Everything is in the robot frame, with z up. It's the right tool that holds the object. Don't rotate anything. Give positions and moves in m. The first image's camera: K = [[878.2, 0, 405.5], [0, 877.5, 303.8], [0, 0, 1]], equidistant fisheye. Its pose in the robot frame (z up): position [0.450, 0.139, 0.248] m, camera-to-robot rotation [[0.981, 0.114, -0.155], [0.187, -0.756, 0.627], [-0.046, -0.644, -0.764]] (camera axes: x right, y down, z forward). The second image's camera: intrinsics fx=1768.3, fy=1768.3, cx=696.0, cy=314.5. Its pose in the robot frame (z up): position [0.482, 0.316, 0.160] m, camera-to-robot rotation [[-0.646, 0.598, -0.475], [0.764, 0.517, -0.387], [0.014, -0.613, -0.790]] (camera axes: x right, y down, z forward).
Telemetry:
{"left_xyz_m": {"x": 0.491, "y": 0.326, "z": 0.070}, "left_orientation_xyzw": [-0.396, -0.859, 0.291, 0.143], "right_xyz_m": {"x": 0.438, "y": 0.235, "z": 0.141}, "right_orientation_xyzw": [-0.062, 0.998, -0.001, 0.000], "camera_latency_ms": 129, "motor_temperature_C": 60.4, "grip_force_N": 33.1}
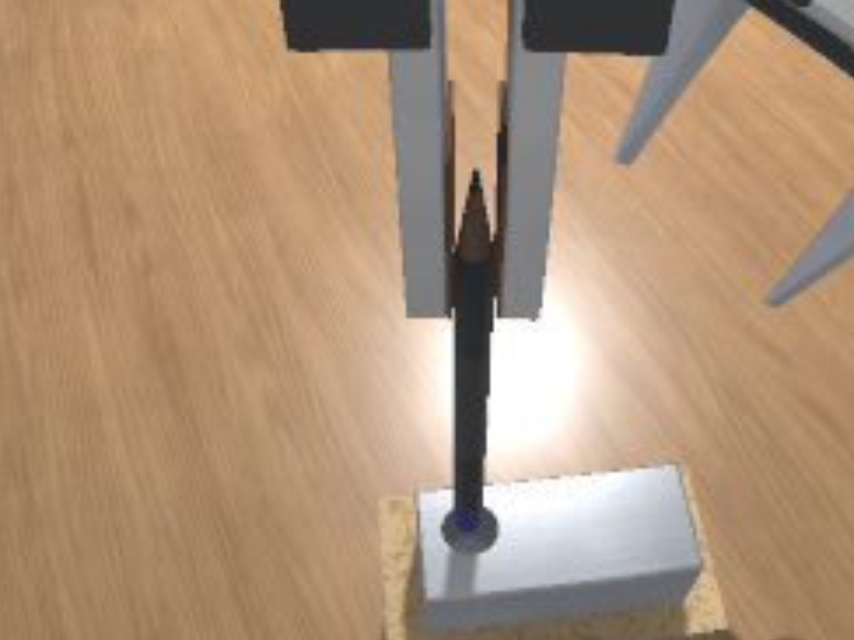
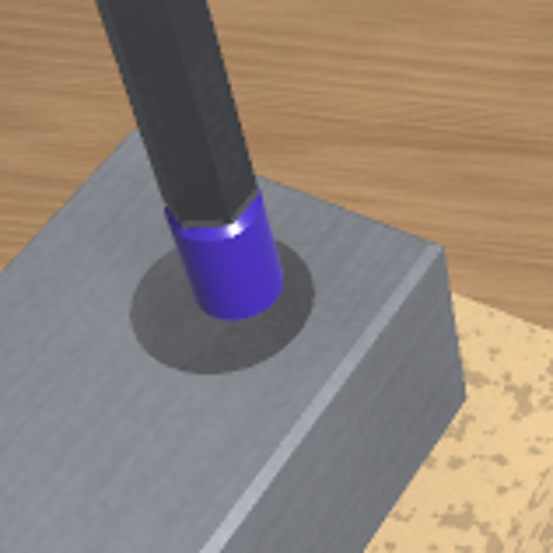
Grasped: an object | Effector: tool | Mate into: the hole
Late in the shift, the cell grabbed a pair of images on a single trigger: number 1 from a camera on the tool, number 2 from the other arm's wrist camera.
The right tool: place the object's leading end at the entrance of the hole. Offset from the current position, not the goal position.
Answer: {"x": 0.001, "y": -0.001, "z": -0.001}

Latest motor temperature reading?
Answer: 60.4 C

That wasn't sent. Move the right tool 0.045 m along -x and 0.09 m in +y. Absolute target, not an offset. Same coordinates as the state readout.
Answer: {"x": 0.393, "y": 0.325, "z": 0.141}
